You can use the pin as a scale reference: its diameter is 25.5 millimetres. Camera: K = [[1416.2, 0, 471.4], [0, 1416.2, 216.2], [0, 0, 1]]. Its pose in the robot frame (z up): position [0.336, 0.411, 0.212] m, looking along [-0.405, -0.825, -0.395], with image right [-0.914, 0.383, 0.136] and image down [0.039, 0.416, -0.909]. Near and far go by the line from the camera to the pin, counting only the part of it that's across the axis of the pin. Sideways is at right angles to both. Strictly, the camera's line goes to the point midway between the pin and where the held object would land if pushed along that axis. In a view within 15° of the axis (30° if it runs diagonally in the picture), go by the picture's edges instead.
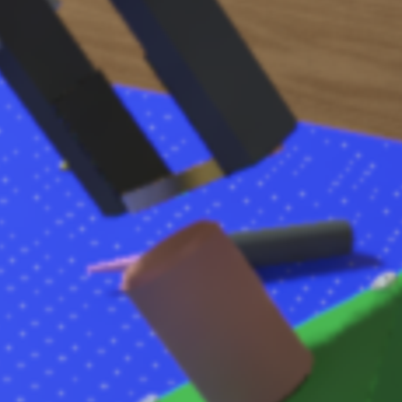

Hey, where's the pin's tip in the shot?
[165, 248]
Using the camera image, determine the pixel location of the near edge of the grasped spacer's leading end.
[215, 182]
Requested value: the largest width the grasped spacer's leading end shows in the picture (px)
168 px
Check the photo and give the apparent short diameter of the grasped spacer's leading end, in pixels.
5 px
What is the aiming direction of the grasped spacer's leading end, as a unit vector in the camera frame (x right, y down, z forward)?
[0.38, 0.92, 0.12]
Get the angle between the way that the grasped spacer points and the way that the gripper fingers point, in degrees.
13.8°
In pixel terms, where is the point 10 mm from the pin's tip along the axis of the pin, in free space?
[138, 211]
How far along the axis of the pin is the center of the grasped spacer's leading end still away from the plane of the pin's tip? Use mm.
6.3 mm
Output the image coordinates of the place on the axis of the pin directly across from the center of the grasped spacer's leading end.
[148, 225]
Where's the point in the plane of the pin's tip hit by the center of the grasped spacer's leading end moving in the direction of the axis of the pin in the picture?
[225, 205]
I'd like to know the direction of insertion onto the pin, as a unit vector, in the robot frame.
[-0.56, 0.29, -0.78]
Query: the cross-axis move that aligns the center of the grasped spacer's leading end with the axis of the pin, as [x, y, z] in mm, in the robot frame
[13.4, 2.9, -8.5]
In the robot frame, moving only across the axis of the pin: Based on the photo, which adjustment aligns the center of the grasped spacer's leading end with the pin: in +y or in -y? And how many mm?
Unclear from this view: somewhere between 4.0 mm -y and 12.0 mm +y. A closer look or another angle would help.
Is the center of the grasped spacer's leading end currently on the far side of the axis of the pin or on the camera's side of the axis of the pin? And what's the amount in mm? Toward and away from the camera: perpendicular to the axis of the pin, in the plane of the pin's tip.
Hard to tell from this view: somewhere between 8.0 mm to the camera's side and 9.0 mm to the far side. A closer look or another angle would help.
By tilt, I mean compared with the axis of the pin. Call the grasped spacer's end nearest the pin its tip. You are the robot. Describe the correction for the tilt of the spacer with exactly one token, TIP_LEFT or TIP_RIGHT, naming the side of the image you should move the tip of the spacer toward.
TIP_RIGHT
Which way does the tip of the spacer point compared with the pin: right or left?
Left
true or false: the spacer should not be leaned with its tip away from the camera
false
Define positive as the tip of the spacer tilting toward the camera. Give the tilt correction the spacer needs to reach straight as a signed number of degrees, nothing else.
-8.0
